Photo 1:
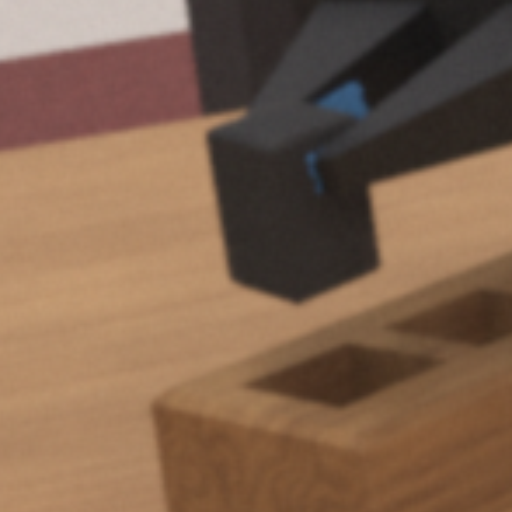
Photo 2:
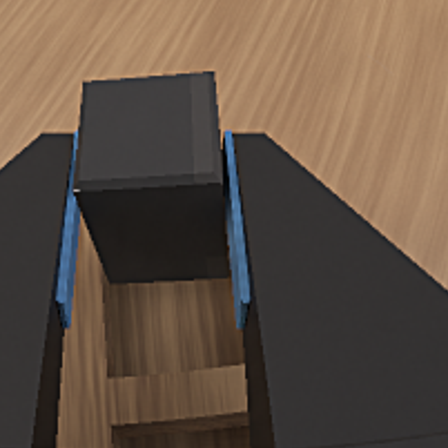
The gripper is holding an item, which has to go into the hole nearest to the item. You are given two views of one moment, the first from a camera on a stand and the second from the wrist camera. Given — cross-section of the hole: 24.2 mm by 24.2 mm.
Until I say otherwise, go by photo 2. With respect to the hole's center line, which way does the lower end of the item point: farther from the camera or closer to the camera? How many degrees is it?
4 degrees closer
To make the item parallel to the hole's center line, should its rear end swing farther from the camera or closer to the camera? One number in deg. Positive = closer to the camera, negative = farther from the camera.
4
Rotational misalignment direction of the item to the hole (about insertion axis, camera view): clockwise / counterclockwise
clockwise
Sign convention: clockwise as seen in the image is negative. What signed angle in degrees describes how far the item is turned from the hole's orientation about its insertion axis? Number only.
-5
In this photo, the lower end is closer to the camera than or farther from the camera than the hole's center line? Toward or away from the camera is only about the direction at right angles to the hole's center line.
farther
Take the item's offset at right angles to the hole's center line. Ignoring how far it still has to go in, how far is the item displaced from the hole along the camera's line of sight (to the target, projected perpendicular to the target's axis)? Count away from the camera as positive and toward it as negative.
+4.9 mm
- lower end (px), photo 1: (306, 278)
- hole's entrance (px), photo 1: (344, 374)
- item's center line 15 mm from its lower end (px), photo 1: (292, 189)
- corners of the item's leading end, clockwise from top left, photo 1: (238, 285), (314, 253), (374, 272), (297, 305)
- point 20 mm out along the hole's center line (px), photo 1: (327, 255)
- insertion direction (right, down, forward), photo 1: [0.10, 0.96, 0.28]
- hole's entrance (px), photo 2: (175, 303)
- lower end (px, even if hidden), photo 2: (169, 232)
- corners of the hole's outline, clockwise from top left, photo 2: (99, 246), (236, 232), (257, 362), (107, 378)
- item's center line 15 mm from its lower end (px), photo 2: (157, 177)
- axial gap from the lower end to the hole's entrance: 17.5 mm
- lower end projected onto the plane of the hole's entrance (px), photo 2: (173, 277)
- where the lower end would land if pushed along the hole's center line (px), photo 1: (320, 383)
